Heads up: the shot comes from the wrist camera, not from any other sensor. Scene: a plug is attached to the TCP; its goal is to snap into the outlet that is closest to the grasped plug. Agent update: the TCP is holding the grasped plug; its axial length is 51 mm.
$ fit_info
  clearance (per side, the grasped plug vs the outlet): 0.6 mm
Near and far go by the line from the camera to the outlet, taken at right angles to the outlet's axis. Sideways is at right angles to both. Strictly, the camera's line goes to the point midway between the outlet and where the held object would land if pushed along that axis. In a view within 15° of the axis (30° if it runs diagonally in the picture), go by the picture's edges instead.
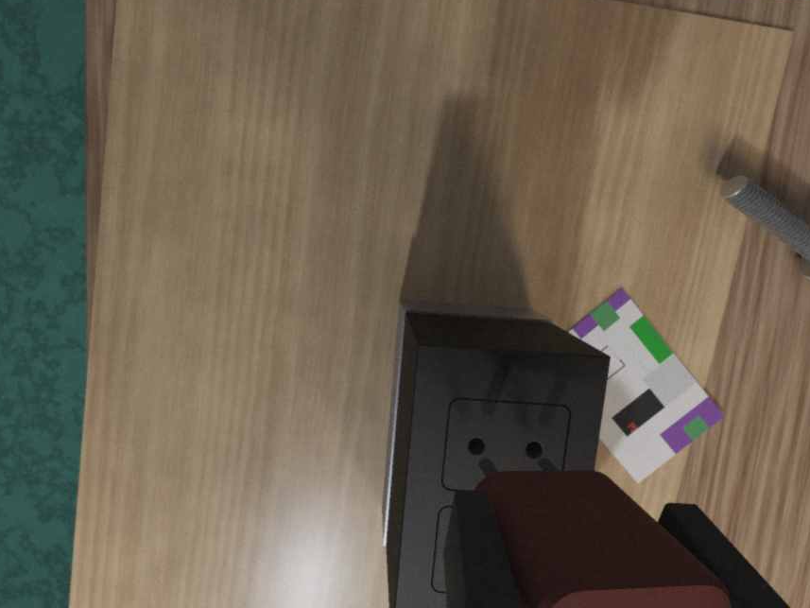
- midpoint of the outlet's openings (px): (505, 448)
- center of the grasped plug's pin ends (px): (513, 463)
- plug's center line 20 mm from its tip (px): (549, 509)
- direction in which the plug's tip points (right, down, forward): [-0.12, -0.12, 0.98]
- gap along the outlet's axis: 8 mm
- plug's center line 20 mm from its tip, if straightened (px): (541, 509)
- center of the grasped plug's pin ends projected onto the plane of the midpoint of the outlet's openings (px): (505, 449)
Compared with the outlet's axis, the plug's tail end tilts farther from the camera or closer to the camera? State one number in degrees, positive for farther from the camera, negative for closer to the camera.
4
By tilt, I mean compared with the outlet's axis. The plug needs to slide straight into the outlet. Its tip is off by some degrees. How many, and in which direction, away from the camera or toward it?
4 degrees, toward the camera.
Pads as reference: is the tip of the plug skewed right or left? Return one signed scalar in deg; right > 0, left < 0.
-6
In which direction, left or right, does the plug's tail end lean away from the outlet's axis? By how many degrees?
5° right
